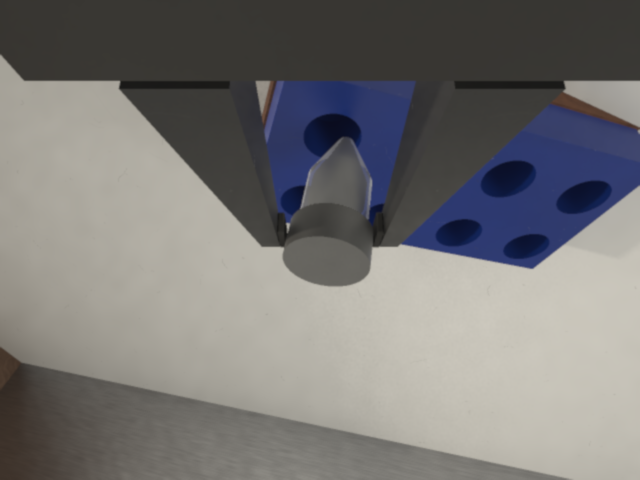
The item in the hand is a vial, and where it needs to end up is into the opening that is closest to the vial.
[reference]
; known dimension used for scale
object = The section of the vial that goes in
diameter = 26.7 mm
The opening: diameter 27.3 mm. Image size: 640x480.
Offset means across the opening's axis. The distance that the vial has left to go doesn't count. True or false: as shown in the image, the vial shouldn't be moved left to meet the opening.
False
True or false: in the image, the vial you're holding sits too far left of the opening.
False
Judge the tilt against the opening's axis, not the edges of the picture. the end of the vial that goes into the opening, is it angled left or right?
right
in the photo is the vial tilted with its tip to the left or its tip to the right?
right
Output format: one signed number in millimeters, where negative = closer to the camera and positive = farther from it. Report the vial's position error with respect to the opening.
-4
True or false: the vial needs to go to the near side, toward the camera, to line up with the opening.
False
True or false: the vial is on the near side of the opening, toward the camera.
True
